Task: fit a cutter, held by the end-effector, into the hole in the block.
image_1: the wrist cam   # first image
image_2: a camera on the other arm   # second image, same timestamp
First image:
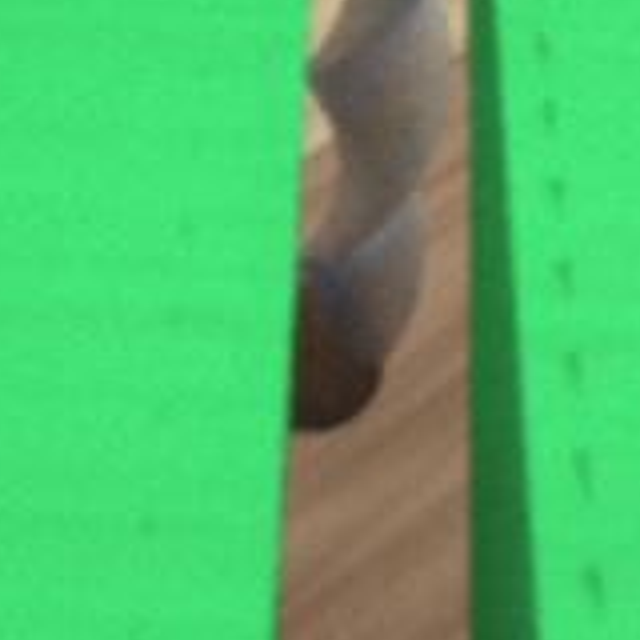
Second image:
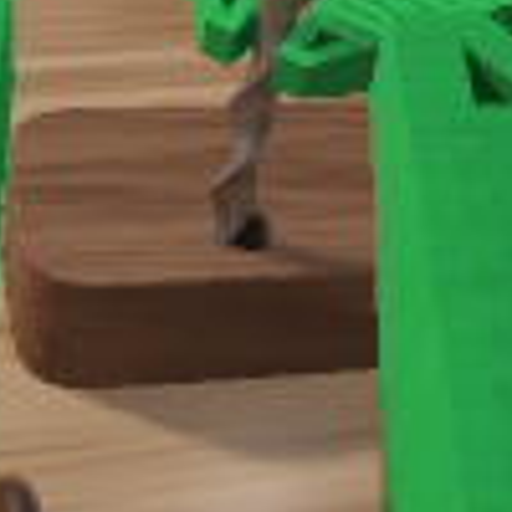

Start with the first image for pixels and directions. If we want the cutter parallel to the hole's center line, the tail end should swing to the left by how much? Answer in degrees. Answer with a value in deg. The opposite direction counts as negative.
-1

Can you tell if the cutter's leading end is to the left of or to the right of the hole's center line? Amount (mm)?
right, 3 mm

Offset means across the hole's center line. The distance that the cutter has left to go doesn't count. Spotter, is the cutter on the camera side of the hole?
No
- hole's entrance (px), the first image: x=306, y=356
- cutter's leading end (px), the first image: x=355, y=311
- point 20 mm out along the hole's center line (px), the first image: x=323, y=177
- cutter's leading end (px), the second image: x=224, y=231
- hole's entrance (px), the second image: x=247, y=229
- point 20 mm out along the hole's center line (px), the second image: x=266, y=139
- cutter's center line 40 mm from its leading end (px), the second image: x=267, y=42
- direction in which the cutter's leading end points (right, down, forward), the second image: [-0.12, 0.78, 0.61]
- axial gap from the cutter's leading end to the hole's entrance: 0 mm
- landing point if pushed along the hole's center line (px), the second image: x=224, y=232
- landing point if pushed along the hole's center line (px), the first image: x=355, y=313
